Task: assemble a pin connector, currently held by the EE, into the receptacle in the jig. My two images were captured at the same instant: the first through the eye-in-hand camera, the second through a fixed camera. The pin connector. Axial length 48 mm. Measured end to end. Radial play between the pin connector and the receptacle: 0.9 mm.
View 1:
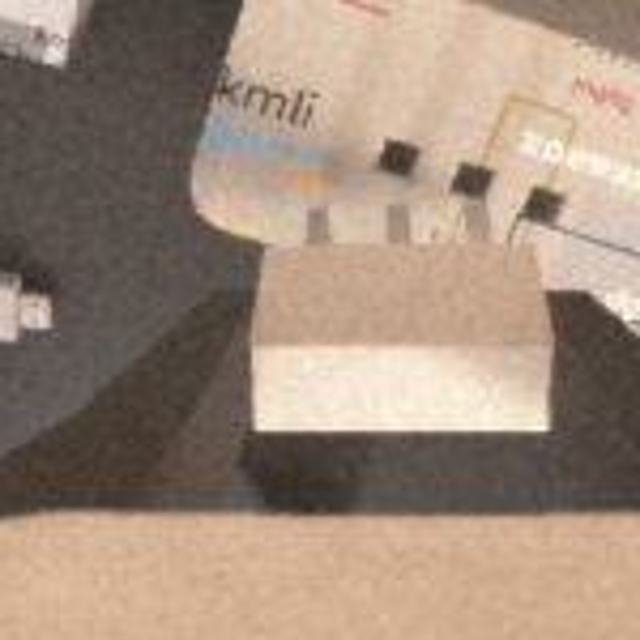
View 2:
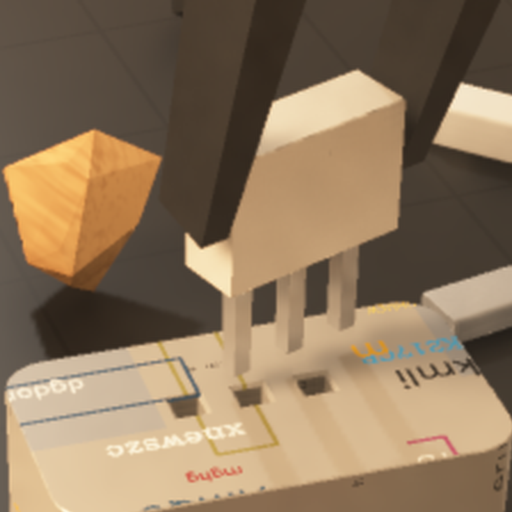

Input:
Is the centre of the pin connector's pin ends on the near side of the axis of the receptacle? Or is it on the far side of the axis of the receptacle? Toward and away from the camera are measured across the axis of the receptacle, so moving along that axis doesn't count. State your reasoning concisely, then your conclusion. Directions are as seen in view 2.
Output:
View 2: tip at x=289, y=346, receptacle at x=252, y=394
View 1: tip at x=398, y=215, receptacle at x=471, y=183
Let g be the gap along the axis, d the offset away from view 2's camera, and s the offset to the right in view 2
s ≈ 6.3 mm
In view 2 it looks 8.8 mm out along the axis: 0.81 g + 0.58 d = 8.8
In view 1 it looks -11.7 mm across the axis (right is positive): -0.73 d - 0.69 s = -11.7
Solving: g = 3.7 mm, d = 10.1 mm
=> far side

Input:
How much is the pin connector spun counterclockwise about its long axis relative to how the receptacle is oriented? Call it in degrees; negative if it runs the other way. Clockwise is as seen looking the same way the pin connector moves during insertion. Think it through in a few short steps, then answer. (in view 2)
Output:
Across its tip, its midline runs from x=228, y=372 to x=348, y=320
Matched to the receptacle, that would run from x=216, y=359 to x=361, y=333
So it's rolled about 19° counterclockwise
=> +19

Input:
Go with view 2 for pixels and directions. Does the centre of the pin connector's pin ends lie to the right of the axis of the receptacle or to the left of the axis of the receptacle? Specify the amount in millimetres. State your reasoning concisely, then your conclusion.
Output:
Tip at x=289, y=346, receptacle at x=252, y=394
Gap along the axis ≈ 3.6 mm
Pushed straight in, it lands at x=288, y=362
Its miss has a component of 34.8 px right
Scale that way ≈ 5.55 px/mm
Offset = 34.8 / 5.55 = 6.3 mm
=> right, 6.3 mm

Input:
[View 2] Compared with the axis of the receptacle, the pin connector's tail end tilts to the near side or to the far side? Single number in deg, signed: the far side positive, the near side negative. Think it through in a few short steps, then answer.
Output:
Tip at x=289, y=346
30 mm back along its center line: x=293, y=204
If it were straight, that would be at x=295, y=204
The difference has a component of 0.2 px to the near side
At about 3.03 px/mm, that's 0.2 / 3.03 = 0.1 mm
Its tail end leans asin(0.1 / 30) = 0° that way
=> 0

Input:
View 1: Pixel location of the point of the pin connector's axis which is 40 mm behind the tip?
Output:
x=401, y=356

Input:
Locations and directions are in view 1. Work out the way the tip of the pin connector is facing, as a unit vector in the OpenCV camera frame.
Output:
[-0.01, -0.53, 0.85]

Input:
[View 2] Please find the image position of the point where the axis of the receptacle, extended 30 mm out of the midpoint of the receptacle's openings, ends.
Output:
x=257, y=252

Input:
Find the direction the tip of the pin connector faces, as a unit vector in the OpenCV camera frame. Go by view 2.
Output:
[0.04, 0.77, 0.63]

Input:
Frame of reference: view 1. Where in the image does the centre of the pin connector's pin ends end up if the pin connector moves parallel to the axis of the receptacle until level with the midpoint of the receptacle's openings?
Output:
x=398, y=205

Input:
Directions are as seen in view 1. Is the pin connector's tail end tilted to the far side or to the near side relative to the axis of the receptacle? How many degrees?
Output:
0°
